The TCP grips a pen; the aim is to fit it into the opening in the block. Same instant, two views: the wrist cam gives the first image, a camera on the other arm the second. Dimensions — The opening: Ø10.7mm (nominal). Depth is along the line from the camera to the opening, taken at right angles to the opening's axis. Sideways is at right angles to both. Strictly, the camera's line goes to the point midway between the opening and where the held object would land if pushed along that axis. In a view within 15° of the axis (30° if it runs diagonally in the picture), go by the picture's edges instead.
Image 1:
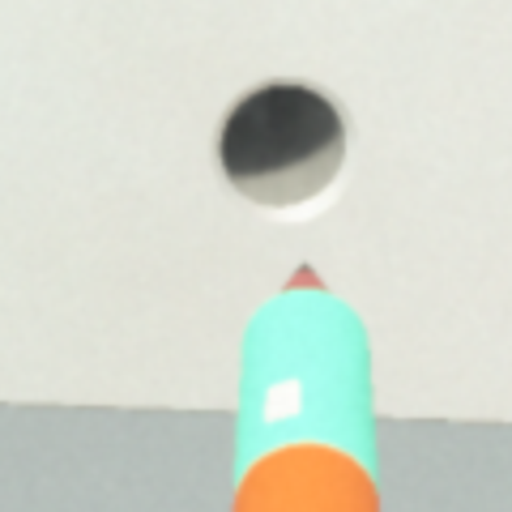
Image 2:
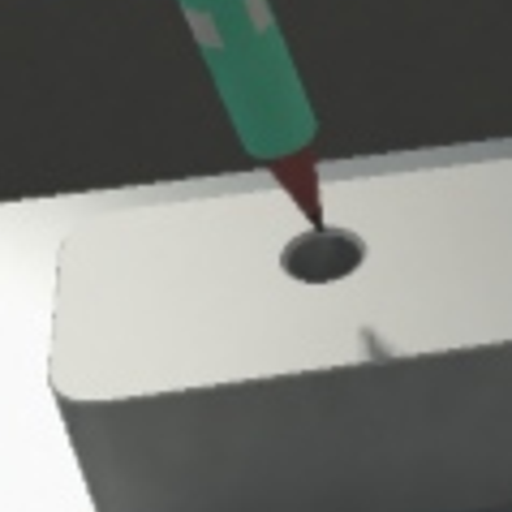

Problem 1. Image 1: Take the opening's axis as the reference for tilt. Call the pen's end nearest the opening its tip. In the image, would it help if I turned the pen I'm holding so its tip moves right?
No
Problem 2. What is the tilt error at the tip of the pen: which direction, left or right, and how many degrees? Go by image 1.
Right, 8.9°
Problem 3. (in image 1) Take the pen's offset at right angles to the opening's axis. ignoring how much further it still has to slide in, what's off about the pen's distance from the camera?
it's too far
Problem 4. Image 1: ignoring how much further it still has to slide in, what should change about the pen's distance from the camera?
make it closer
